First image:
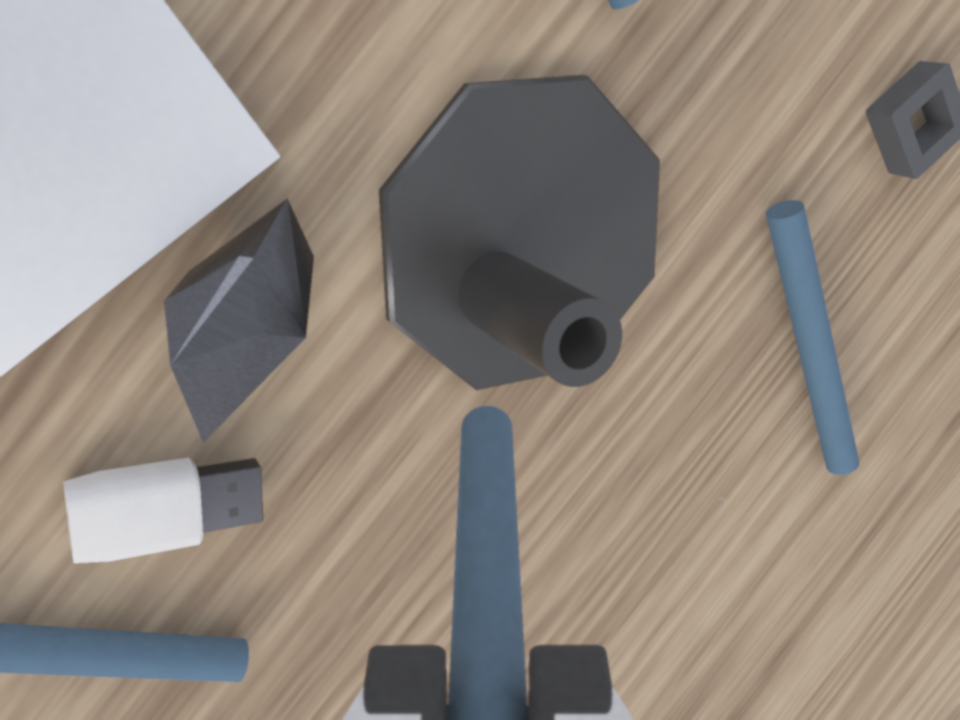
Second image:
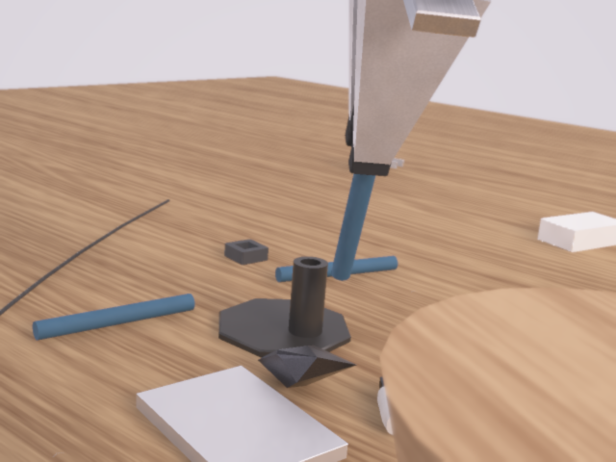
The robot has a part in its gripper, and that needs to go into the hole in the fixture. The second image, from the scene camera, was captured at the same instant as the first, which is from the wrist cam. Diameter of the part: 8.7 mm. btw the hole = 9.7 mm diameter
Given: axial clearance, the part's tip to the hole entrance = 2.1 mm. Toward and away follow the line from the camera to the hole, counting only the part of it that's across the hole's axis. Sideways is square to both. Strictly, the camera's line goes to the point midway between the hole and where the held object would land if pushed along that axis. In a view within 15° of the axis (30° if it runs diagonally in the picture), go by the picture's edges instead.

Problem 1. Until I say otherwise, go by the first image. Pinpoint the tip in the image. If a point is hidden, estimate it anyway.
(486, 428)
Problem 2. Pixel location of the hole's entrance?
(583, 343)
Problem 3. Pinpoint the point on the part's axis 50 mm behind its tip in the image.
(487, 615)
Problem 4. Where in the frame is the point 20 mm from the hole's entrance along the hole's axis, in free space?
(649, 382)
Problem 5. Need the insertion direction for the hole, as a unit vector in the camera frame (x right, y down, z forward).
[-0.43, -0.32, 0.84]
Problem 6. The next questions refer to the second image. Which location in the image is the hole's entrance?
(310, 262)
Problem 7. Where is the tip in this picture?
(340, 273)
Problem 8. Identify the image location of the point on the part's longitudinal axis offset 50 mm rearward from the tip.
(361, 186)
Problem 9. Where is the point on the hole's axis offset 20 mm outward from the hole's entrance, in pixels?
(314, 220)
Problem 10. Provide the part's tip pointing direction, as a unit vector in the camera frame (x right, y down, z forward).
[-0.14, 0.73, 0.67]
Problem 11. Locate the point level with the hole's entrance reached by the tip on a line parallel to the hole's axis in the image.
(340, 278)
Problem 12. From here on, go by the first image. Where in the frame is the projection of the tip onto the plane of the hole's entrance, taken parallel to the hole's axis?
(481, 424)
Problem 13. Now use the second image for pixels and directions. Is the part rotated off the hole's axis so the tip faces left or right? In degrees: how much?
Left, 5°
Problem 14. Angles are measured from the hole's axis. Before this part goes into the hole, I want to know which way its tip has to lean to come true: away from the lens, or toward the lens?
Toward the lens
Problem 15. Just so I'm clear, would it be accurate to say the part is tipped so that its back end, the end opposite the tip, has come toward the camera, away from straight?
Yes
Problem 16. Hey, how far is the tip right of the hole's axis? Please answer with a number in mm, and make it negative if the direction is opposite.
14.0
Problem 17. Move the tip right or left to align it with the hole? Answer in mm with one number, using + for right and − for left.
-14.0
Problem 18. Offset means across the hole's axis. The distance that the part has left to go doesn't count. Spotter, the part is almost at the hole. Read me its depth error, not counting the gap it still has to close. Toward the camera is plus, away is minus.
+18.0 mm
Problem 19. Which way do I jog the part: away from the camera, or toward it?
away
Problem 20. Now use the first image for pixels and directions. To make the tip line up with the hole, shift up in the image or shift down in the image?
Up
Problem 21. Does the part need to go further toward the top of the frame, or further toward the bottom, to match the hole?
Further toward the top
